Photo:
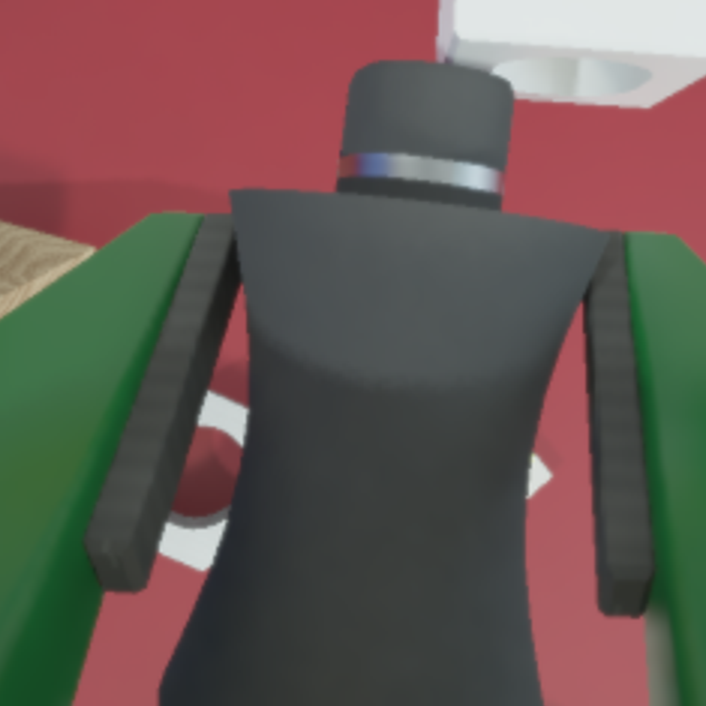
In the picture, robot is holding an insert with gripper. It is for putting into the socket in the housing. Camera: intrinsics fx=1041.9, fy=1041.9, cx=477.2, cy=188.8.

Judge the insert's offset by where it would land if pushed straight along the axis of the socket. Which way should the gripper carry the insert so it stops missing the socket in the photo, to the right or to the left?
It should carry it to the right.
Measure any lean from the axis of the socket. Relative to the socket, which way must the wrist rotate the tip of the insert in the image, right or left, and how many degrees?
Left, 4 degrees
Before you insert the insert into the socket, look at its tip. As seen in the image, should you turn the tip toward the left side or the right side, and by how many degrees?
The left side, 4 degrees
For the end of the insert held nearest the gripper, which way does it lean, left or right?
left
